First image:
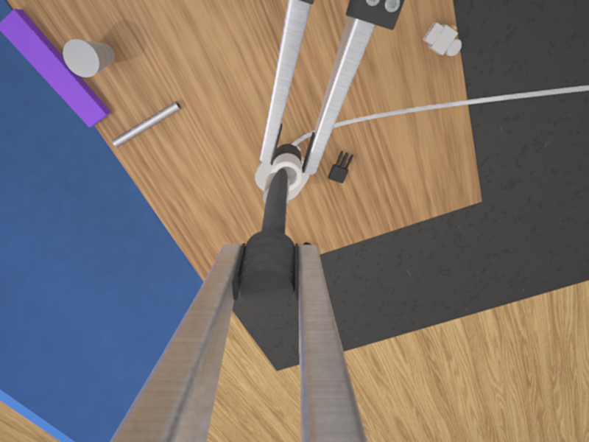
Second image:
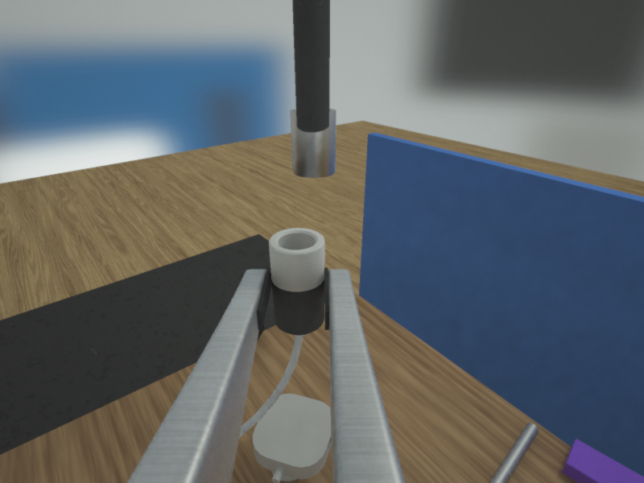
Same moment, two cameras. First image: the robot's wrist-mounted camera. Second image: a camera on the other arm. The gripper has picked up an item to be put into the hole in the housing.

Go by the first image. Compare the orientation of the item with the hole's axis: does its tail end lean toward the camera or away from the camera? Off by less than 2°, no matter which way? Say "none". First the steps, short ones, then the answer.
Tip at (277, 182)
50 mm back along its center line: (270, 250)
If it were straight, that would be at (271, 244)
The difference has a component of 5.9 px away from the camera
At about 2.43 px/mm, that's 5.9 / 2.43 = 2.4 mm
Its tail end leans asin(2.4 / 50) = 3° that way, so its tip points toward the camera
Answer: Away

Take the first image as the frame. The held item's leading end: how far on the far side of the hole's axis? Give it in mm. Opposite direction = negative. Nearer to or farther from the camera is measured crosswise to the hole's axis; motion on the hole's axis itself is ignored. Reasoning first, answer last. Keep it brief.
The first image: tip at (277, 182), hole at (286, 176)
The second image: tip at (314, 172), hole at (296, 239)
Let g be the gap along the axis, d the offset away from the first image's camera, and s the offset to the right in the first image
s ≈ -4.3 mm
In the first image it looks 2.6 mm out along the axis: 0.4 g + 0.92 d + 0.03 s = 2.6
In the second image it looks 16.8 mm out along the axis: 0.89 g + 0.46 d - 0.05 s = 16.8
Solving: g = 22.1 mm, d = -6.6 mm
Answer: -6.6

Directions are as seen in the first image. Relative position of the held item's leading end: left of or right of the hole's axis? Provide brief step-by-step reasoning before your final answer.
Tip at (277, 182), hole at (286, 176)
Gap along the axis ≈ 22.4 mm
Pushed straight in, it lands at (279, 163)
Its miss has a component of 8.2 px left
Scale that way ≈ 1.93 px/mm
Offset = 8.2 / 1.93 = 4.2 mm
Answer: Left

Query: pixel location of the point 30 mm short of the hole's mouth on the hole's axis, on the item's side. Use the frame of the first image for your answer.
(285, 203)

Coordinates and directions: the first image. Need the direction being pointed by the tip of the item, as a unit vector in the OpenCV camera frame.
[0.01, -0.56, 0.83]

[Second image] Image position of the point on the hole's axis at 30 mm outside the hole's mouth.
(293, 136)

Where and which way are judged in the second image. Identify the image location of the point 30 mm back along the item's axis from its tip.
(311, 37)

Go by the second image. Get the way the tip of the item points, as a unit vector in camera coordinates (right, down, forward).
[0.01, 0.90, 0.43]

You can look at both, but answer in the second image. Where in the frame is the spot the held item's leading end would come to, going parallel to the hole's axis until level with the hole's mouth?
(314, 249)

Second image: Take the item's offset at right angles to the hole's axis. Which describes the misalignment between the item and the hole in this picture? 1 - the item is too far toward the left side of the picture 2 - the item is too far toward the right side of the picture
2

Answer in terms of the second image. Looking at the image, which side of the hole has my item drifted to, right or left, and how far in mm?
Right, 5.1 mm
